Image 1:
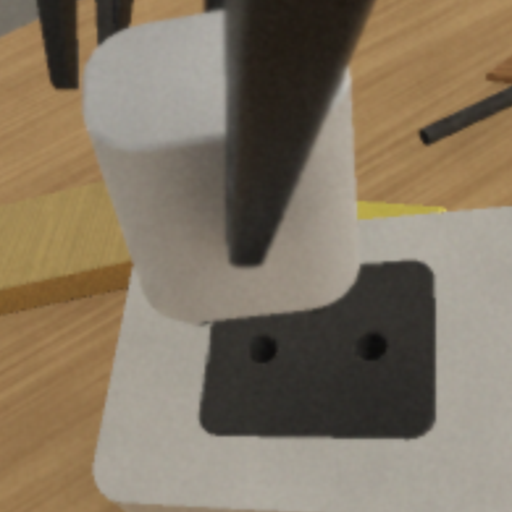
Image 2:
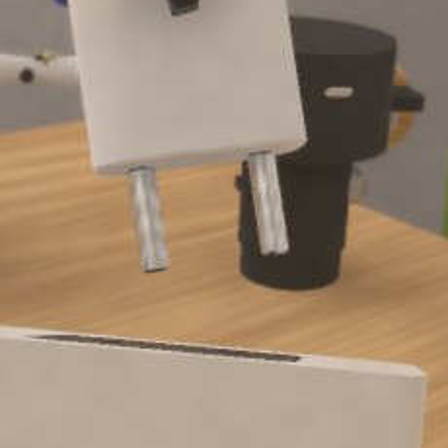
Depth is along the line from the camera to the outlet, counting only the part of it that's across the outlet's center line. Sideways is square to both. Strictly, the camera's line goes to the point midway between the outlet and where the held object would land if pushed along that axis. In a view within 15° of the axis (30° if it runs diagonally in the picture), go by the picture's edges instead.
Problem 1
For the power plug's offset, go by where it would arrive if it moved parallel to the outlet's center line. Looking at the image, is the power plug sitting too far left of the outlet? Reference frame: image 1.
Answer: Yes
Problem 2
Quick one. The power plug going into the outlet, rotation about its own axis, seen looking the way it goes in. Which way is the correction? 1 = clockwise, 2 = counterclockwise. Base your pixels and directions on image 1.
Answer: 1
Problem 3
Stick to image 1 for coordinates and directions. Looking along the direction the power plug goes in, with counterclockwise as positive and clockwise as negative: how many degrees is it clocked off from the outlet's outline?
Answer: 13°
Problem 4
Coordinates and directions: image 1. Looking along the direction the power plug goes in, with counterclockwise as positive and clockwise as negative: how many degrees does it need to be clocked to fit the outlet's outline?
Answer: -13°
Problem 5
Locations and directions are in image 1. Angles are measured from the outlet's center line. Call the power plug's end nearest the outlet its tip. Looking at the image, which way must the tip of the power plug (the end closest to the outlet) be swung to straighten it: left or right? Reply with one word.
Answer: right
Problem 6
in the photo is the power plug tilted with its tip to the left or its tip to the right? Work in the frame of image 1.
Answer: left
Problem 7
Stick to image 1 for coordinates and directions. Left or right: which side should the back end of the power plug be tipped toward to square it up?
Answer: Left
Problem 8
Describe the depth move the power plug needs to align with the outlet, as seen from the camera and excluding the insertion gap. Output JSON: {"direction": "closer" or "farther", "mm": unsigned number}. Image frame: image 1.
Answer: {"direction": "closer", "mm": 3}
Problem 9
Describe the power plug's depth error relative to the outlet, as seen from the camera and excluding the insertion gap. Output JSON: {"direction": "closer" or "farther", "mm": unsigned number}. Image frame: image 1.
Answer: {"direction": "farther", "mm": 3}
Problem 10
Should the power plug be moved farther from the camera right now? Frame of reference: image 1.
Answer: No
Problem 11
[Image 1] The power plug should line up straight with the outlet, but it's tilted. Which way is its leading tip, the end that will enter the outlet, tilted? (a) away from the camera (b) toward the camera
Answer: a
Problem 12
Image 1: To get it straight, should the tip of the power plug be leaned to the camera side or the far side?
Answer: Lean it 6° to the camera side.
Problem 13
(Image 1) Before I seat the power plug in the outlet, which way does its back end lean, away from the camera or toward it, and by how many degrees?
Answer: Toward the camera, by 6 degrees.
